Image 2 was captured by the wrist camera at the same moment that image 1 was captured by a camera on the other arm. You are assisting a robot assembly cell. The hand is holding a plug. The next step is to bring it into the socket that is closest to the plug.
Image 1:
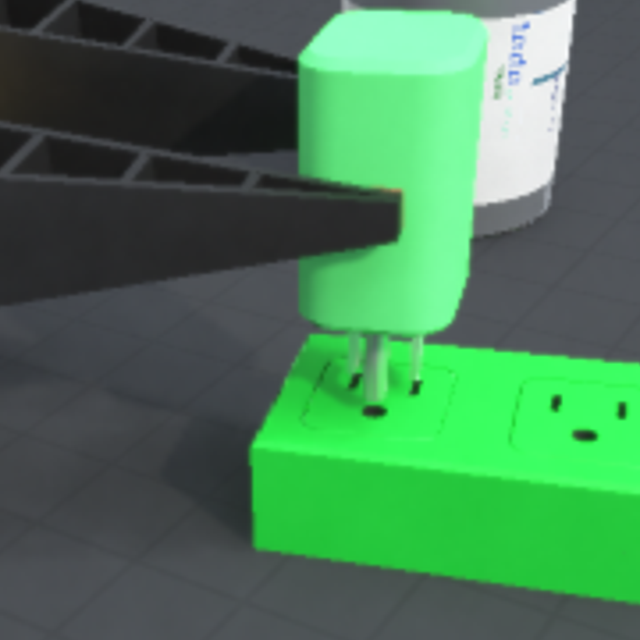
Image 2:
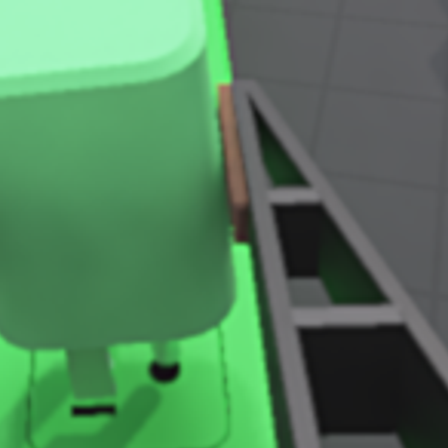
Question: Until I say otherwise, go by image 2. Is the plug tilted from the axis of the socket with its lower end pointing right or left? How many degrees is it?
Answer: right, 2°
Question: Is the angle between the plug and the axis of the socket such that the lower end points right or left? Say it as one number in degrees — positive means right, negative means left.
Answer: +2
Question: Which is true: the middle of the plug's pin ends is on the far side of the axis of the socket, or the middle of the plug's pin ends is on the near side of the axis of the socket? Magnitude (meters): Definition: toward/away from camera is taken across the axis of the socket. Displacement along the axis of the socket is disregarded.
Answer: near side, 0.0002 m
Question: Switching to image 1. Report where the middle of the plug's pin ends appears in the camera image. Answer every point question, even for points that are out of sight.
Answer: (379, 383)
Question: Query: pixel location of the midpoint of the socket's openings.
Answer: (380, 397)
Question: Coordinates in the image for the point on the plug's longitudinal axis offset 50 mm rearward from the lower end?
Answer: (391, 130)
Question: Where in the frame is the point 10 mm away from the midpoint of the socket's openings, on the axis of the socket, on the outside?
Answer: (382, 353)
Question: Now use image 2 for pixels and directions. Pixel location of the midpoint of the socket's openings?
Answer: (126, 371)
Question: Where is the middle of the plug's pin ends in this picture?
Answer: (129, 356)
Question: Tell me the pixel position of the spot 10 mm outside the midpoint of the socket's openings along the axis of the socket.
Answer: (120, 326)
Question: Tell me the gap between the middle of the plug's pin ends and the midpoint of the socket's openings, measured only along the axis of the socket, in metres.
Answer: 0.0035 m
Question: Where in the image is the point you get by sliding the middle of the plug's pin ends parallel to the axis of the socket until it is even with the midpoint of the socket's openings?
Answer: (131, 371)
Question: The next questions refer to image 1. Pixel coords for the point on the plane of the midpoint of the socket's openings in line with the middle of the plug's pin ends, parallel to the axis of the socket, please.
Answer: (379, 399)
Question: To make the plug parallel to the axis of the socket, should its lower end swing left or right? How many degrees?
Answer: right, 1°
